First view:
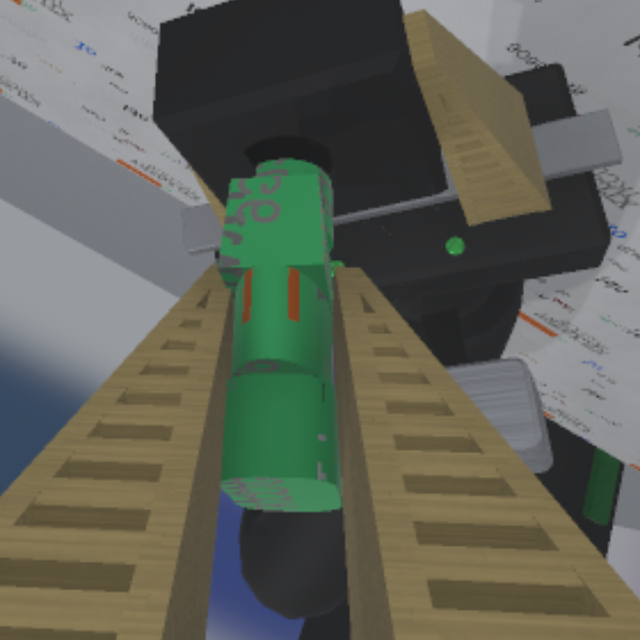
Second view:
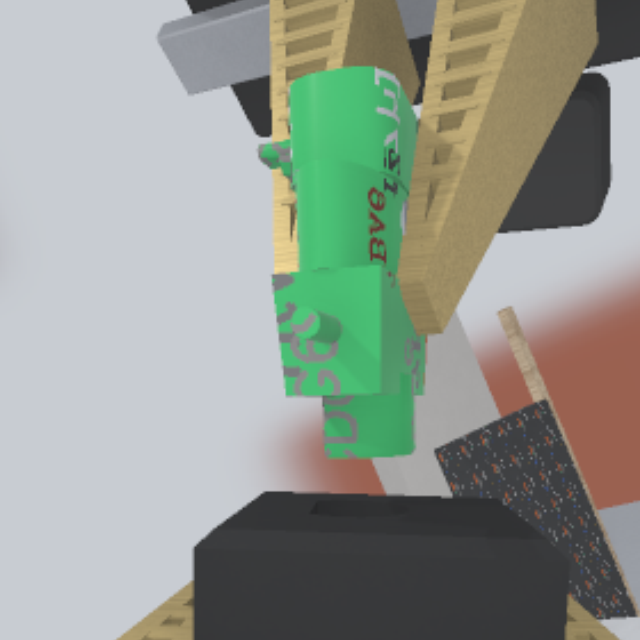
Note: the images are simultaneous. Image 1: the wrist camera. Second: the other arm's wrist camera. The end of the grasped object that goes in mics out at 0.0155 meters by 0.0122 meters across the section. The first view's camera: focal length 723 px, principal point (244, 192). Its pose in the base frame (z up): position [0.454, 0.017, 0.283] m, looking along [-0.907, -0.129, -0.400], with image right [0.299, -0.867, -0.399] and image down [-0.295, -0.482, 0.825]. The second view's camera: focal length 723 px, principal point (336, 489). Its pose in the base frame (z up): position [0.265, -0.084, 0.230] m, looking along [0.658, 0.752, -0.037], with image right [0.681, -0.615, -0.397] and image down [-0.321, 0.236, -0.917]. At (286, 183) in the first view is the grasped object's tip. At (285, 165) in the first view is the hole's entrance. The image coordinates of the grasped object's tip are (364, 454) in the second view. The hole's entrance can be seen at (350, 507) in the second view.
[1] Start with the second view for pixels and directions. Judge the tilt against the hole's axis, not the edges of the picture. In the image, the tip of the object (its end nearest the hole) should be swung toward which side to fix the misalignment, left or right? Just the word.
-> left

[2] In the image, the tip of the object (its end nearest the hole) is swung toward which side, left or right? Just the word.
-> right

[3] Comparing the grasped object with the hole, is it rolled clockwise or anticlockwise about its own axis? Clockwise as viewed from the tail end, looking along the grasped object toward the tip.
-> Clockwise

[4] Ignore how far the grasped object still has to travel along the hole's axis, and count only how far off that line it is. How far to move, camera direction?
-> 4.8 mm toward the camera.

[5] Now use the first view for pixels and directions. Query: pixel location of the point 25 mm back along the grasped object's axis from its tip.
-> (285, 319)

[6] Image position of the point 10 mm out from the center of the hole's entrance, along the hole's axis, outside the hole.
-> (287, 211)

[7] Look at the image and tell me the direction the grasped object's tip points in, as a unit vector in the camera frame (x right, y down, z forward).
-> [0.04, -0.84, 0.54]

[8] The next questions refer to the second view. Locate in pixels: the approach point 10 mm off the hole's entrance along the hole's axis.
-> (352, 440)

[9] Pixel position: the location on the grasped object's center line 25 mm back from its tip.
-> (360, 287)

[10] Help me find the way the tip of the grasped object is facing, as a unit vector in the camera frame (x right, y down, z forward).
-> [0.03, 0.99, 0.11]

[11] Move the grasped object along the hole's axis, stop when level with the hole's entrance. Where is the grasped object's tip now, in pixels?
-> (363, 503)

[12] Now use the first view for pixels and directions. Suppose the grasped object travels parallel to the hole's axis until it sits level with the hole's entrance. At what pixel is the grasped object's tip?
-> (285, 148)
